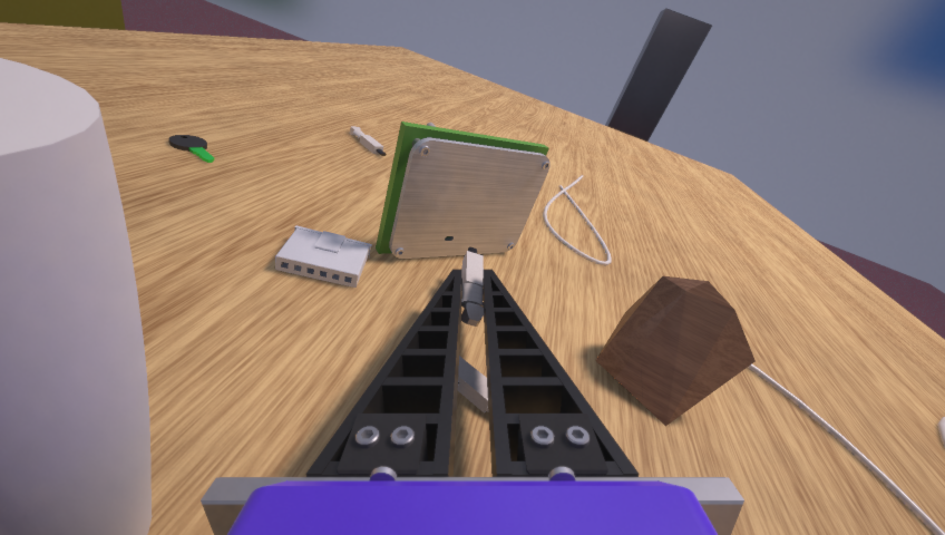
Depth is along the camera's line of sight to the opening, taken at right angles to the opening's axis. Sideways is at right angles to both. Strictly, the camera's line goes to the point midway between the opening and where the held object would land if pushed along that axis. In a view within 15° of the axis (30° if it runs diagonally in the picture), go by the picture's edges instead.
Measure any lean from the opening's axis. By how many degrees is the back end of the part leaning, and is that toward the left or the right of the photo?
21°, toward the left.

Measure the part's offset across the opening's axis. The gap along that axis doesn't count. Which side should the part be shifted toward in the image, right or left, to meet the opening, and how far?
Left, 6 mm

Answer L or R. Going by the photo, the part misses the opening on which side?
R

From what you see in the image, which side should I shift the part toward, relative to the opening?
The left

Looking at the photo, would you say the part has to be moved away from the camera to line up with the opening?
Yes

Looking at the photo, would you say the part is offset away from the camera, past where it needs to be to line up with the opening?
No

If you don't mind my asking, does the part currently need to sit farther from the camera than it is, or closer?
farther

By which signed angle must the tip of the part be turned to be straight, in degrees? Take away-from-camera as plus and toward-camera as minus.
-23°

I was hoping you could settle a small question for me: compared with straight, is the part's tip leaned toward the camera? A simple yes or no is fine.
No
